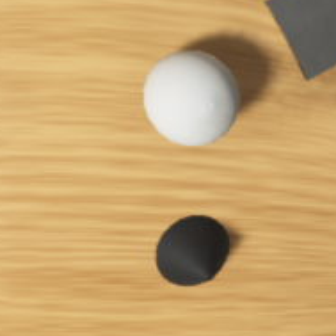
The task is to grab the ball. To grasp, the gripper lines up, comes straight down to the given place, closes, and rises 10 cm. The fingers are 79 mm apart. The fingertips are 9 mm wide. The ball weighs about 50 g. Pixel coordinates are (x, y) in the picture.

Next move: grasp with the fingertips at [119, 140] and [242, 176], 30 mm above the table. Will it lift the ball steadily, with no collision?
No
